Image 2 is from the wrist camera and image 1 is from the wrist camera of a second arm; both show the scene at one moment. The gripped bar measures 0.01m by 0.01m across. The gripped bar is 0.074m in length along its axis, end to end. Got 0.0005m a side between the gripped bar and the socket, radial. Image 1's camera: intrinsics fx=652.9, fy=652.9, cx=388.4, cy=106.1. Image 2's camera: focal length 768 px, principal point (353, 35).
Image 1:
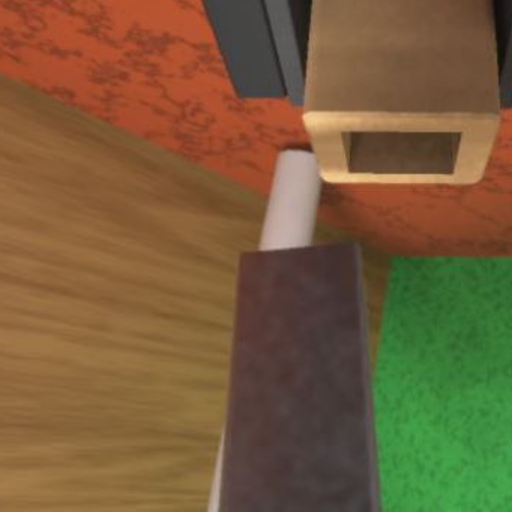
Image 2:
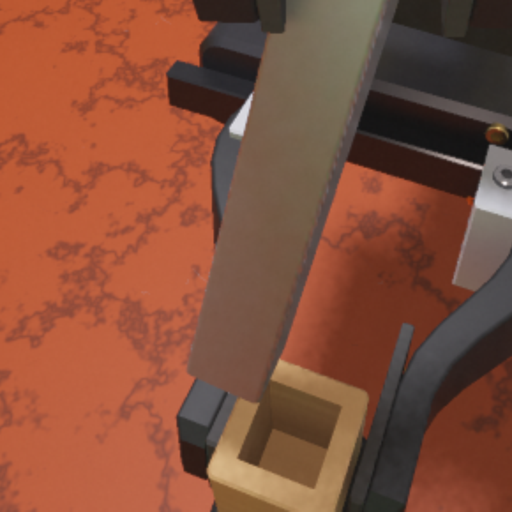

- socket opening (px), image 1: (401, 154)
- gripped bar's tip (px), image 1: (305, 279)
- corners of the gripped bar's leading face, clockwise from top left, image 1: (235, 253), (360, 241), (366, 302), (256, 313)
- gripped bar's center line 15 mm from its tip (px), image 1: (306, 470)
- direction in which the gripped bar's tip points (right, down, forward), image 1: [-0.10, -0.70, 0.70]
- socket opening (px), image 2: (290, 431)
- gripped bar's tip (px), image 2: (237, 357)
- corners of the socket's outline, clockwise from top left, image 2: (269, 378), (342, 406), (314, 489), (236, 458)
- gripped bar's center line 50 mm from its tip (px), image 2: (333, 22)
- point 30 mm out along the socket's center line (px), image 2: (288, 335)
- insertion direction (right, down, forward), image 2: [-0.05, 0.71, 0.70]
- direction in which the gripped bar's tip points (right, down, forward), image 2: [-0.26, 0.85, 0.46]
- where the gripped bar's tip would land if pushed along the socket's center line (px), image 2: (242, 394)
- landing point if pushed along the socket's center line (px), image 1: (315, 144)
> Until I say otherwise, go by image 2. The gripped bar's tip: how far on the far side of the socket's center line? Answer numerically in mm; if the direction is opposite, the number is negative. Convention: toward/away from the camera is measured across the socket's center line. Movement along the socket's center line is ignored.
6
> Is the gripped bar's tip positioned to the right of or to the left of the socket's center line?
left
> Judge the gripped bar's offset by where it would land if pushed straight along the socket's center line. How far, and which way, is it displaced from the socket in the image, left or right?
6 mm left
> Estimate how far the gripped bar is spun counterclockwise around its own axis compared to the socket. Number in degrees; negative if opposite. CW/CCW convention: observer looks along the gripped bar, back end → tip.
0
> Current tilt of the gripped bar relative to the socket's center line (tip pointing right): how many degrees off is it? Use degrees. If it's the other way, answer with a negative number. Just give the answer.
-15
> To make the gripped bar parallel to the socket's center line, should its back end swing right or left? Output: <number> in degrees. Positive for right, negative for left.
-15
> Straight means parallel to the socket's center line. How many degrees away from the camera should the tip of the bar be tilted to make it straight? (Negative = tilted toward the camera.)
14°
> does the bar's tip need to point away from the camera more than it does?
yes
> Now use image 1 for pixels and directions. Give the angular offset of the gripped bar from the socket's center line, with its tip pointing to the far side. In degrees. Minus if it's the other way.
19
